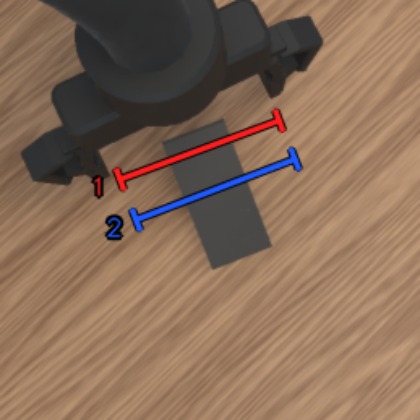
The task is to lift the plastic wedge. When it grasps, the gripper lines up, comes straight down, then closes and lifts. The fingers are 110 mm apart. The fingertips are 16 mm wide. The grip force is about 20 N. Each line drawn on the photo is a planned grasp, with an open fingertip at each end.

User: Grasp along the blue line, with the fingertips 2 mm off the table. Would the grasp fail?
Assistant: No.
